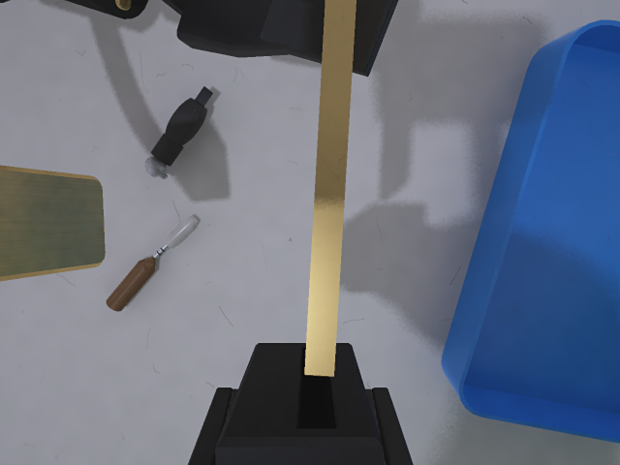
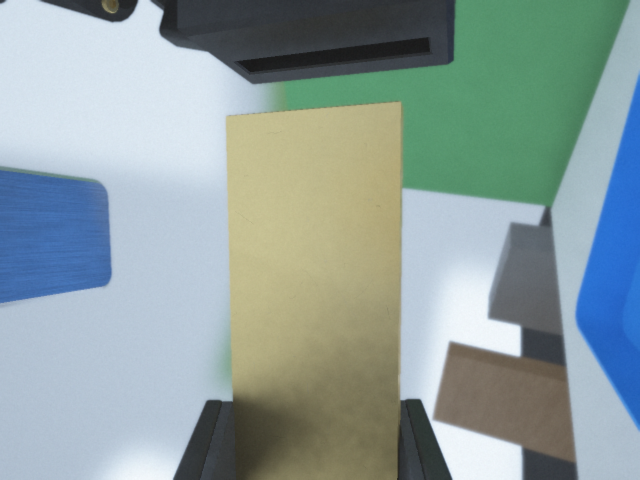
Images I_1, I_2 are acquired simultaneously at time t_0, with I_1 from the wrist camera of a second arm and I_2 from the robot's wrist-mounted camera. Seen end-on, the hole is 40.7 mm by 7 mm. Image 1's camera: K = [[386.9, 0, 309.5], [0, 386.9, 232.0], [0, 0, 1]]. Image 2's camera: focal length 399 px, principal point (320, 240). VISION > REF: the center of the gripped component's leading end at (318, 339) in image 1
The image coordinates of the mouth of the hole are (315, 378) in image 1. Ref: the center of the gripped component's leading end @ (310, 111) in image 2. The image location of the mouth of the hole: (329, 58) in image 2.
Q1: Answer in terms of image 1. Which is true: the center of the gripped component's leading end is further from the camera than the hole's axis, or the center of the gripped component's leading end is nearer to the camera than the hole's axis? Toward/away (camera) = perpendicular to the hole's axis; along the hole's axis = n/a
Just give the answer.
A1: nearer
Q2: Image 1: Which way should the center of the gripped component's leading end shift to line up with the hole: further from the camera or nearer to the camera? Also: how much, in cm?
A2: further, 0.4 cm
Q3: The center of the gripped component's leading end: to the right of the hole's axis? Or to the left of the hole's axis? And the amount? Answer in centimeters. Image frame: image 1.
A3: right, 0.1 cm
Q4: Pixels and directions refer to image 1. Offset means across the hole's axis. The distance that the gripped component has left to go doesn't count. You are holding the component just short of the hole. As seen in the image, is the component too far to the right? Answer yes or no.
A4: Yes
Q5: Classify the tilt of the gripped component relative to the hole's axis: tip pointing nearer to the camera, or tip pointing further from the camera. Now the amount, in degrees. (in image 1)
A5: nearer, 1 degree
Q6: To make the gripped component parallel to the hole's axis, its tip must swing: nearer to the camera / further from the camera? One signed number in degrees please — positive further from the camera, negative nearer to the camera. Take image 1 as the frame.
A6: 1
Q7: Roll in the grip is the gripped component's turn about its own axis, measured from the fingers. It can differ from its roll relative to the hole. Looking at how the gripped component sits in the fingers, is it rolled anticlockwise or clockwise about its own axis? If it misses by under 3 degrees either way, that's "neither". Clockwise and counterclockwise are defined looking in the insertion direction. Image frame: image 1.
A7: anticlockwise
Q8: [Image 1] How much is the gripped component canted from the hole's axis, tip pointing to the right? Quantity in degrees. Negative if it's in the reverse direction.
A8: -3
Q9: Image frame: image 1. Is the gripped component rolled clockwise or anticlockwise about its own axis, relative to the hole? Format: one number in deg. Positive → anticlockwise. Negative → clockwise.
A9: -1
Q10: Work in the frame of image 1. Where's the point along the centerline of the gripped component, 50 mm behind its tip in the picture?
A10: (331, 111)
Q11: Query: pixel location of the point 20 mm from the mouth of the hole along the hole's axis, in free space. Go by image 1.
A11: (315, 293)
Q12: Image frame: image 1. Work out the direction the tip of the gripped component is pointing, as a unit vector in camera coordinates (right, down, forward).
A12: [-0.05, 1.00, 0.05]
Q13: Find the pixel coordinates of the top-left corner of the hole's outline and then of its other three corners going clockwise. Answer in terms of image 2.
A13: (235, 62), (428, 38), (430, 53), (250, 74)
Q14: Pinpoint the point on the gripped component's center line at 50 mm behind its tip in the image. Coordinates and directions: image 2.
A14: (312, 337)
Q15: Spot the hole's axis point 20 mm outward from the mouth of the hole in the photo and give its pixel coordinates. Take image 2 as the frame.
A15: (326, 153)
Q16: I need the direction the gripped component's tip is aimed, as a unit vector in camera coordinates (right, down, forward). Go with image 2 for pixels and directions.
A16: [-0.01, -1.00, -0.08]
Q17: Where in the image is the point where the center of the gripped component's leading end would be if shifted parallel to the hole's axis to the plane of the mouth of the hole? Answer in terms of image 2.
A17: (311, 61)
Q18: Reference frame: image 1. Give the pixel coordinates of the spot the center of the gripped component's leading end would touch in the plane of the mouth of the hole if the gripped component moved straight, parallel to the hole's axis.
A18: (318, 386)
